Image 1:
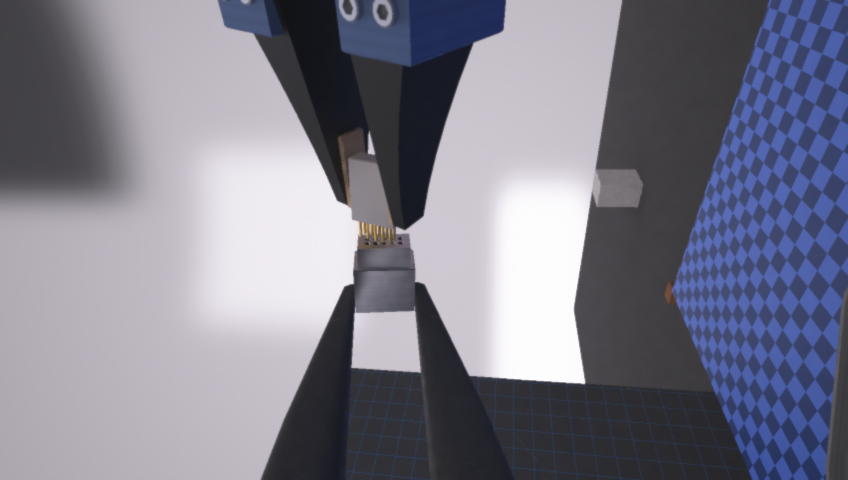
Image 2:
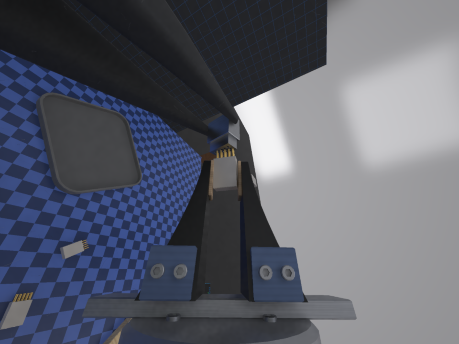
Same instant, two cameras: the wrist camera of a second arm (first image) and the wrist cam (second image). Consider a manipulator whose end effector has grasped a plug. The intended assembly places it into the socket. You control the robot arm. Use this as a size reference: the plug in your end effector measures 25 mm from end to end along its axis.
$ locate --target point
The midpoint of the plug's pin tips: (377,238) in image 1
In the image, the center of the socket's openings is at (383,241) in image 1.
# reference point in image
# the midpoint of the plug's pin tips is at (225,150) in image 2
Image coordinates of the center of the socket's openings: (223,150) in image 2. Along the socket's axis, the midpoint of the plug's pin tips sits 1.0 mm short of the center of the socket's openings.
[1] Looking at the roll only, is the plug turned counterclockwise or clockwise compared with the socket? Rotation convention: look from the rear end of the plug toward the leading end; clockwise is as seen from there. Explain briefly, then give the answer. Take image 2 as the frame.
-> Across its leading end, its midline runs from (216,152) to (233,149)
Matched to the socket, that would run from (218,153) to (232,147)
So it's rolled about 27° clockwise
Final answer: Clockwise

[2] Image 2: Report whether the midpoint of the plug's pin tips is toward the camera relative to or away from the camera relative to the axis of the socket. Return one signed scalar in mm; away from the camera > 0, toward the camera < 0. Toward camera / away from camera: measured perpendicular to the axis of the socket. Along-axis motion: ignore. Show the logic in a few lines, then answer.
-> Image 2: leading end at (225,150), socket at (223,150)
Image 1: leading end at (377,238), socket at (383,241)
Let g be the gap along the axis, d the offset away from image 2's camera, and s the offset to the right in image 2
s ≈ 1.4 mm
In image 2 it looks 0.2 mm out along the axis: 0.84 g + 0.54 d = 0.2
In image 1 it looks -1.9 mm across the axis (right is positive): 0.67 d - 0.74 s = -1.9
Solving: g = 1.1 mm, d = -1.3 mm
Final answer: -1.3

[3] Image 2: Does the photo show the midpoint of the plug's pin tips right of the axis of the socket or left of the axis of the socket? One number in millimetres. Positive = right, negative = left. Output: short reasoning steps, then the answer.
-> Leading end at (225,150), socket at (223,150)
Gap along the axis ≈ 1.0 mm
Pushed straight in, it lands at (225,149)
Its miss has a component of 2.2 px right
Scale that way ≈ 1.56 px/mm
Offset = 2.2 / 1.56 = 1.4 mm
Final answer: 1.4

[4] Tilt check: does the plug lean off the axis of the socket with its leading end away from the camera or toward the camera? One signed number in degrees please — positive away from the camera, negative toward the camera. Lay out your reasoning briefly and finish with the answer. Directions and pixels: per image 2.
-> If it were straight, the plug would be seen about 58° from end-on
It's seen about 59° from end-on
Its rear end leans 59 - 58 = 1° away from the camera, so its leading end points toward the camera
Final answer: -1

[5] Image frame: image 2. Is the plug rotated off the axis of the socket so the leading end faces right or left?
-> Left

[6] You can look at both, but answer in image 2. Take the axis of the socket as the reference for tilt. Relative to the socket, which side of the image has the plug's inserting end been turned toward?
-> Left

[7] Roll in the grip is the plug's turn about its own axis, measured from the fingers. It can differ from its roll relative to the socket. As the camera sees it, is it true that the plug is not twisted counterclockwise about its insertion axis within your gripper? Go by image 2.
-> No

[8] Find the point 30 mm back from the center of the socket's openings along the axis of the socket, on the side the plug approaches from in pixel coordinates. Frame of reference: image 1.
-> (382,147)

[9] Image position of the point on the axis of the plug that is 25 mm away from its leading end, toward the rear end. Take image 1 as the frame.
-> (375,159)

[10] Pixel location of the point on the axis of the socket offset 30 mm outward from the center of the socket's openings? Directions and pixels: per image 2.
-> (222,195)

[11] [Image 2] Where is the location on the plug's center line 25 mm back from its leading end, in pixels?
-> (226,188)

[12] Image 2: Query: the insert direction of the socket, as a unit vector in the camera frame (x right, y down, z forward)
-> [0.00, -0.90, 0.43]

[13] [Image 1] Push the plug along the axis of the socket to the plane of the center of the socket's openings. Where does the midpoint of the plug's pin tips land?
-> (377,241)
